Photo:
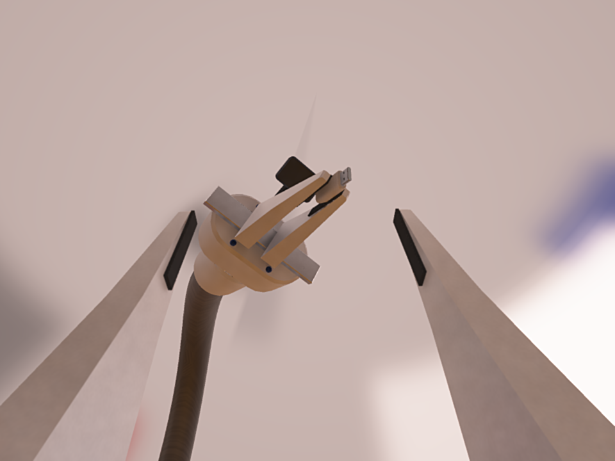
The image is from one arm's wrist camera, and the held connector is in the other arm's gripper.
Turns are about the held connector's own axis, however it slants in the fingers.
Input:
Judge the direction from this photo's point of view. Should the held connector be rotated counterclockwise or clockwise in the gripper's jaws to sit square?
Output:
clockwise

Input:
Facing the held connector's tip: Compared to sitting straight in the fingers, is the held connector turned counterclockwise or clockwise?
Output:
counterclockwise

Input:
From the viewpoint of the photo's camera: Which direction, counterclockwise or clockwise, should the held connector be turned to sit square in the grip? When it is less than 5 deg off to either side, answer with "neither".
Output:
clockwise
